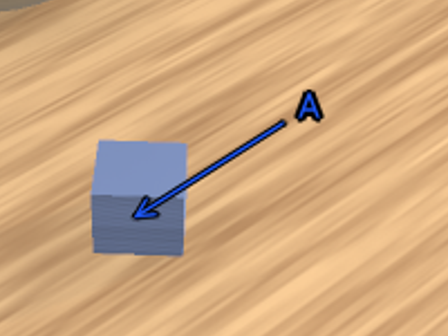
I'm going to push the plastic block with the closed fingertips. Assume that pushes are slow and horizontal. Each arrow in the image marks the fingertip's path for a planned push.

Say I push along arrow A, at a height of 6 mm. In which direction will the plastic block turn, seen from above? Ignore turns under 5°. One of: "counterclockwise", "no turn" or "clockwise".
clockwise
